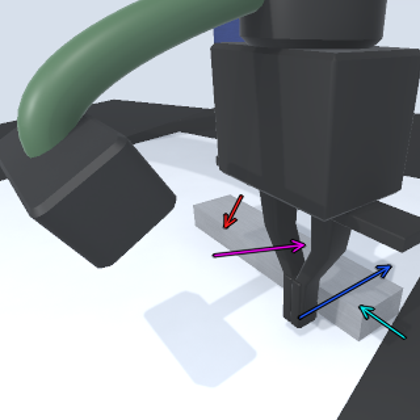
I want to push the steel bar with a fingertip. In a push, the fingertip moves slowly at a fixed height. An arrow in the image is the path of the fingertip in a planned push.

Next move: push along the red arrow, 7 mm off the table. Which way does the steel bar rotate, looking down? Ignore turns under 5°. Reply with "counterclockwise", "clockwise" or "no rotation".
counterclockwise
